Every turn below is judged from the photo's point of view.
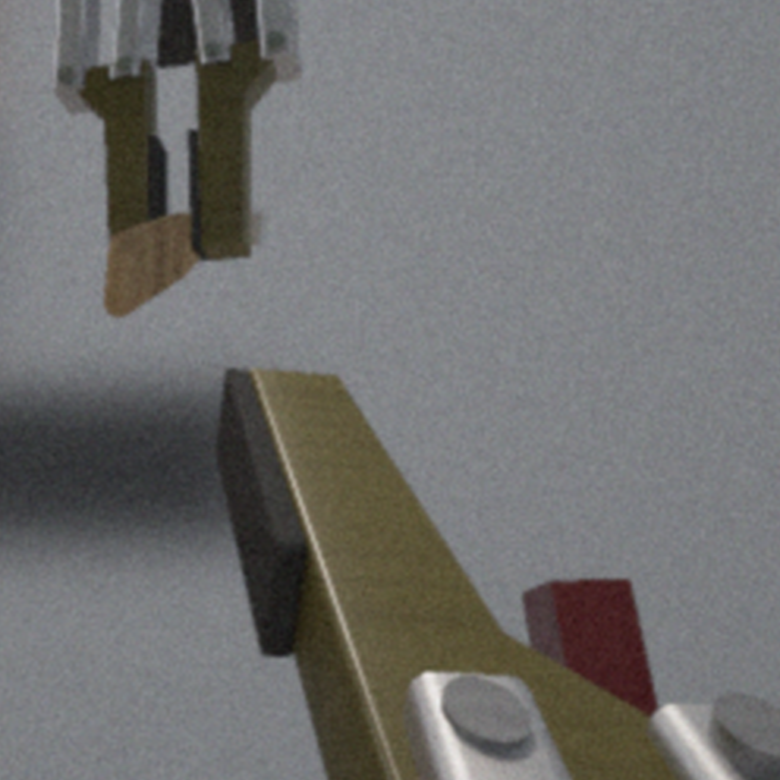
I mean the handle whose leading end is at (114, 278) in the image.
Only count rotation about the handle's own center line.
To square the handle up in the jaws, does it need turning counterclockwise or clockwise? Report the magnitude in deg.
counterclockwise, 13°

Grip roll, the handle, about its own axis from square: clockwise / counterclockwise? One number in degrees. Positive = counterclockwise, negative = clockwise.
-13

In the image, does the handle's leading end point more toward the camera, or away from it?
toward
